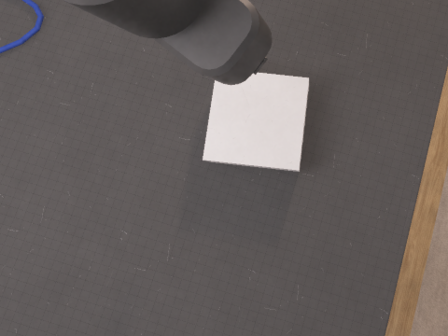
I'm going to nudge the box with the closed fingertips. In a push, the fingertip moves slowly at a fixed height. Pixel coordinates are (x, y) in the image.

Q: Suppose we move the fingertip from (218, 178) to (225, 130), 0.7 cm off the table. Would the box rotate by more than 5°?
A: Yes.
